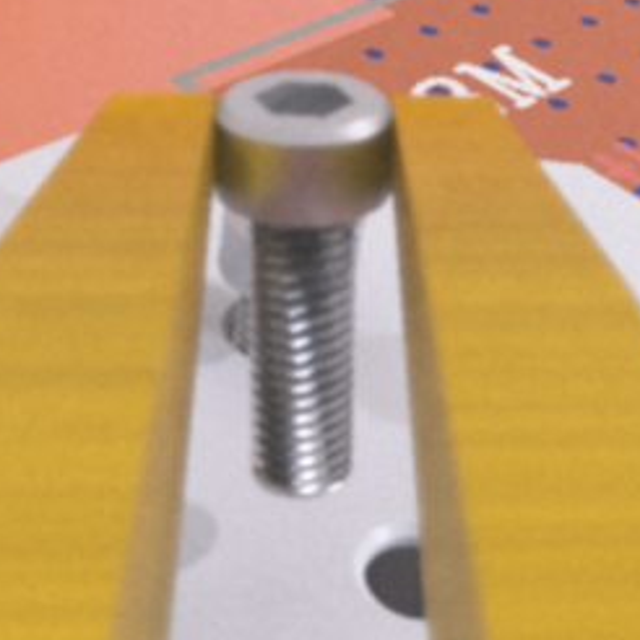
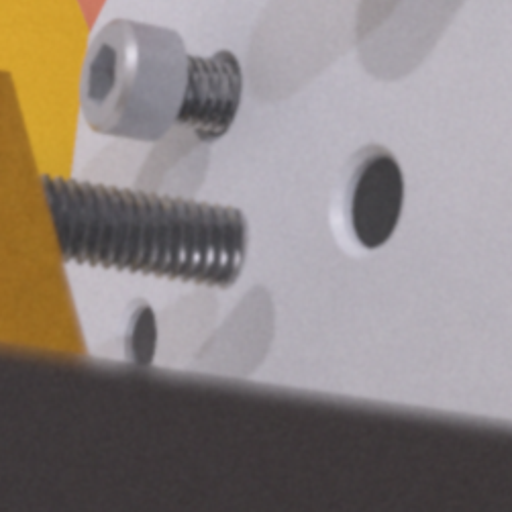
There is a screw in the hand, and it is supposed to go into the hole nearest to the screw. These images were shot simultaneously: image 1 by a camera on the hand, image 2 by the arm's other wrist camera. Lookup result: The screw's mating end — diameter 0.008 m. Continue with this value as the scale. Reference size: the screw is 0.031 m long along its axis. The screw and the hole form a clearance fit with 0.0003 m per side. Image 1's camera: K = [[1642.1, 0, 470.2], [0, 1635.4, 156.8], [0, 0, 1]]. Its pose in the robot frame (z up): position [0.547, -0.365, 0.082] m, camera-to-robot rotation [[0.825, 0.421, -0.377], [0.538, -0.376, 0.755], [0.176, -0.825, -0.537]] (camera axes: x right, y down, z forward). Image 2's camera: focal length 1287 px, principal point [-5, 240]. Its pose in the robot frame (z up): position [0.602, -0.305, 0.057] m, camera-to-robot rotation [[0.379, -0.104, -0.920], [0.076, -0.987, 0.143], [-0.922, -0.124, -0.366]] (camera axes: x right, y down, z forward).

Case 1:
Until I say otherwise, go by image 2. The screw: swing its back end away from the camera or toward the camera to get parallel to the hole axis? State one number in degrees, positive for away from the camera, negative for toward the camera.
-12
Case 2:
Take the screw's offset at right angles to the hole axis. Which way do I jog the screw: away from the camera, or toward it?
toward
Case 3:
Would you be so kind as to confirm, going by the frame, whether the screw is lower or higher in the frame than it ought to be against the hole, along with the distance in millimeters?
Lower, 6 mm
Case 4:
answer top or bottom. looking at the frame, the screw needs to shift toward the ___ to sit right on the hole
top
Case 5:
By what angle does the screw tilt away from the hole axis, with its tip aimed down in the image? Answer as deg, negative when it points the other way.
1
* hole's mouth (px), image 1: [419, 569]
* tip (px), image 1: [301, 470]
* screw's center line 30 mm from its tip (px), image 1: [303, 109]
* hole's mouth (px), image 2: [365, 200]
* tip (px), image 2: [233, 248]
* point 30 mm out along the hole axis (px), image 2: [62, 150]
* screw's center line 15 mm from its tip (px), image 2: [79, 222]
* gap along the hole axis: 7 mm
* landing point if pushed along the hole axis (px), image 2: [299, 258]
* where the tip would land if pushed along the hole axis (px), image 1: [289, 538]
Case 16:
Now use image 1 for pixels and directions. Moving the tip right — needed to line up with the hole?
yes
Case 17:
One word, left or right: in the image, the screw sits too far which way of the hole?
left
